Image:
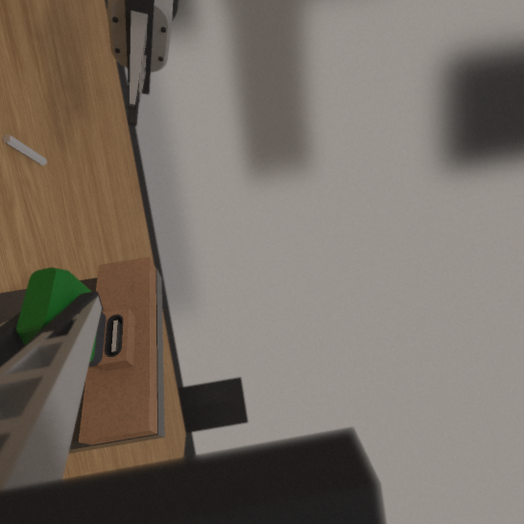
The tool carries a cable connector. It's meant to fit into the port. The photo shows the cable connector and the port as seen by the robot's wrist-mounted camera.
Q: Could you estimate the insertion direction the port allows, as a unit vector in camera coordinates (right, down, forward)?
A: [0.08, 0.60, 0.79]

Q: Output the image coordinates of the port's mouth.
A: (114, 335)

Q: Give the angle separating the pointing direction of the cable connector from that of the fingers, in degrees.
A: 49.1

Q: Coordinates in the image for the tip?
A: (95, 338)

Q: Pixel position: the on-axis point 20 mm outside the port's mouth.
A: (99, 320)

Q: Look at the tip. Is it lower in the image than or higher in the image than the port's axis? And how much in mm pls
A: 16.8 mm lower

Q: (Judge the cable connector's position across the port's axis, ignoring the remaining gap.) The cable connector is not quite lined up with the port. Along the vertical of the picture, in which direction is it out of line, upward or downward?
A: Downward

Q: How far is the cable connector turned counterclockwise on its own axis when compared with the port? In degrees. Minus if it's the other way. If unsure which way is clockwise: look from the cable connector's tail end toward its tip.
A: 0.1

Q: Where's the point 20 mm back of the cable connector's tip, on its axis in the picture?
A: (66, 318)

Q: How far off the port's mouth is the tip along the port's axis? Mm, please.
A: 44.3 mm

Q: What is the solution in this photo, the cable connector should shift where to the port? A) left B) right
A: A

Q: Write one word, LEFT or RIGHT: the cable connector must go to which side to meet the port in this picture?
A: LEFT

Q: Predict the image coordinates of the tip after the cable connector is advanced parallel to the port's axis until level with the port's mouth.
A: (131, 369)
